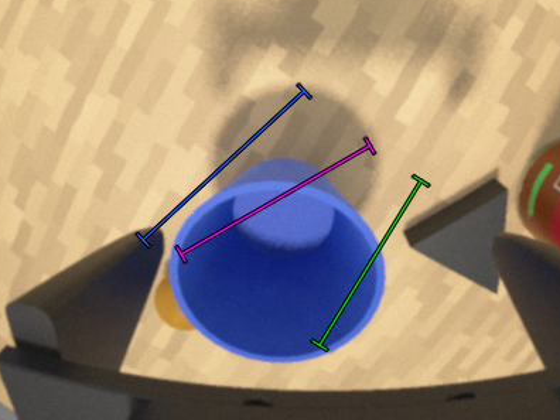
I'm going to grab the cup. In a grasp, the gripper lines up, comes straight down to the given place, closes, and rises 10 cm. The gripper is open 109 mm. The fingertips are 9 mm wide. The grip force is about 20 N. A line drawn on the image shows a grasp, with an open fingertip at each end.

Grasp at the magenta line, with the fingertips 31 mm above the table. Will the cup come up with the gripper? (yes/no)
yes
